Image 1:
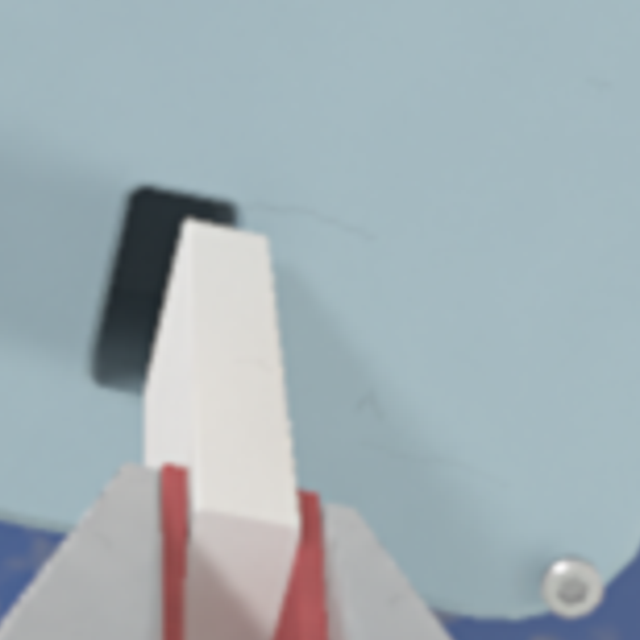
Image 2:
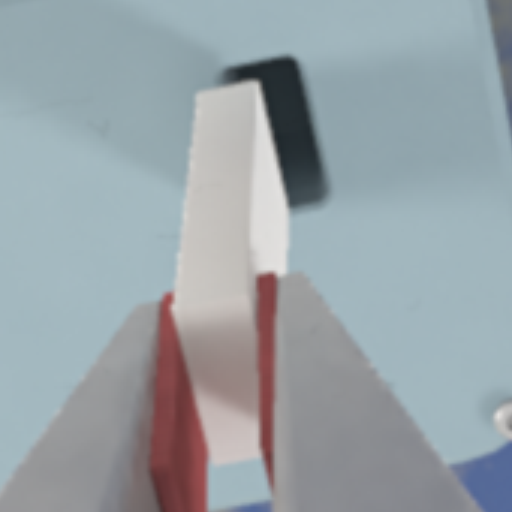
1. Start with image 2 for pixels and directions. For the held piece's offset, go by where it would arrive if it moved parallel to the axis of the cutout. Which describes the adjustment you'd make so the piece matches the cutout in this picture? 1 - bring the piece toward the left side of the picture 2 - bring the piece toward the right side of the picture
2
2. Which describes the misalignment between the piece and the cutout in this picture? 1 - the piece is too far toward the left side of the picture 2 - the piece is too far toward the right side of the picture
1
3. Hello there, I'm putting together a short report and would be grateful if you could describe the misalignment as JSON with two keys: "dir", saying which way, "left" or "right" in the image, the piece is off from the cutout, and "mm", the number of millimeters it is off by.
{"dir": "left", "mm": 3.5}
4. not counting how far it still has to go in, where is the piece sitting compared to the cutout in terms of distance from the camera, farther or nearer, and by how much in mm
farther, 0.6 mm
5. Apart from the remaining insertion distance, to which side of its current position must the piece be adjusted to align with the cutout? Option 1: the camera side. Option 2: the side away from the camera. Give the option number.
1
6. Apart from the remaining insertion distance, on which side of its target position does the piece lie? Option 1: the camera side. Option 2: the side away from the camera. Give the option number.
2
